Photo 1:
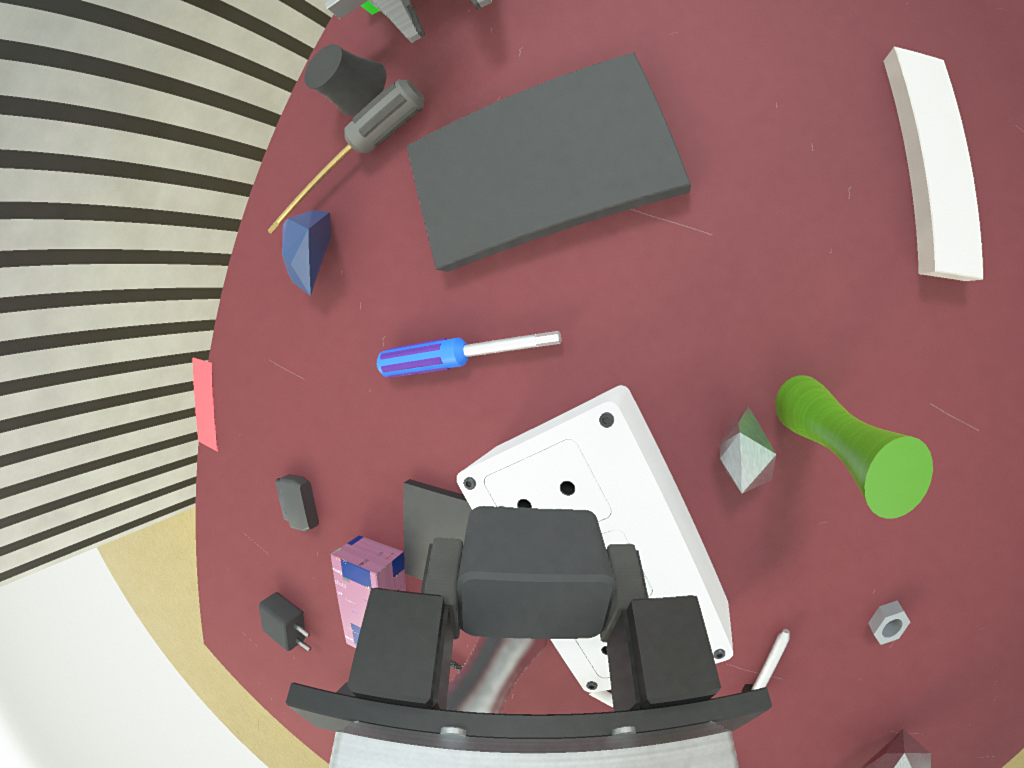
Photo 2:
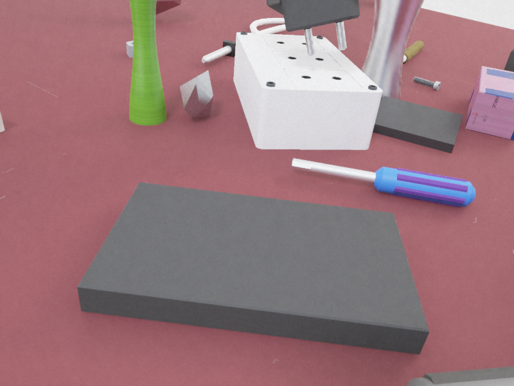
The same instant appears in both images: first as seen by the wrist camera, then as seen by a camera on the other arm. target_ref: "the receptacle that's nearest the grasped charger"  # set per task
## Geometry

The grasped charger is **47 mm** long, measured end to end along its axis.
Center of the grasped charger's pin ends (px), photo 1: (530, 511)
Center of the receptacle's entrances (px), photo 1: (545, 497)
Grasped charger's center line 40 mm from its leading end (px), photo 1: (534, 592)
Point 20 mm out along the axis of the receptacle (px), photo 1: (528, 520)
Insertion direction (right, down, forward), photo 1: [0.34, -0.15, 0.93]
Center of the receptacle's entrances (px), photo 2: (321, 77)
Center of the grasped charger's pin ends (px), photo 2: (326, 52)
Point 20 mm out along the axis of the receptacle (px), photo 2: (327, 43)
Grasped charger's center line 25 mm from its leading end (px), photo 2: (320, 6)
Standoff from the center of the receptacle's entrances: 15 mm
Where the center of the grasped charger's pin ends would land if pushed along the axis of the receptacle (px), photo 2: (322, 78)
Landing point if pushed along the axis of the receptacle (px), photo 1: (543, 494)
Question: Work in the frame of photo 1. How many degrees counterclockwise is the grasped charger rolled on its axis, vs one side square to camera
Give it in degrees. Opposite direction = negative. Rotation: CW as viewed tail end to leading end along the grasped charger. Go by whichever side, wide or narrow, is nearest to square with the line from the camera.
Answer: -6
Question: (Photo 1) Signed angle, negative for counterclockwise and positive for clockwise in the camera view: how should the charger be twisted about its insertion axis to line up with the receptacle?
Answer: -35°
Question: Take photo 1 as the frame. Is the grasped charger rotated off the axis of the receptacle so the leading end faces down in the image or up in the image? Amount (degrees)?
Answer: Up, 8°
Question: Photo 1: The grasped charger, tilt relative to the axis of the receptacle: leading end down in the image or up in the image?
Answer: Up
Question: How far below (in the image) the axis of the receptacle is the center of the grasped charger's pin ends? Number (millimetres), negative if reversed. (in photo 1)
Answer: -1
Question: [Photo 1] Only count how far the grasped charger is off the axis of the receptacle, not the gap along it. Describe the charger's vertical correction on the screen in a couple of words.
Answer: Move it down
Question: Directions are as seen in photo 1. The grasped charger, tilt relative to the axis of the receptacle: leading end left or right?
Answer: Left
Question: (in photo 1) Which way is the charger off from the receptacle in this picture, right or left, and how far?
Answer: Left, 1 mm
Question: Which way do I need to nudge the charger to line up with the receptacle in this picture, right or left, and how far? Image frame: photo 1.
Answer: Right, 1 mm
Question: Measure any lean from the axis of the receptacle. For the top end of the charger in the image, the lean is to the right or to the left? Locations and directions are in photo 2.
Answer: left
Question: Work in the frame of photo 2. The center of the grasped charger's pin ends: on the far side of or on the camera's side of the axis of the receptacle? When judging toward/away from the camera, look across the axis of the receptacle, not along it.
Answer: Camera's side
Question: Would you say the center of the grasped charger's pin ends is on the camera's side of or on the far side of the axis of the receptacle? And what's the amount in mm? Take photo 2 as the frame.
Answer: Camera's side, 1 mm
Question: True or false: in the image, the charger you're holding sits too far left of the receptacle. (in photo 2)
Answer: False
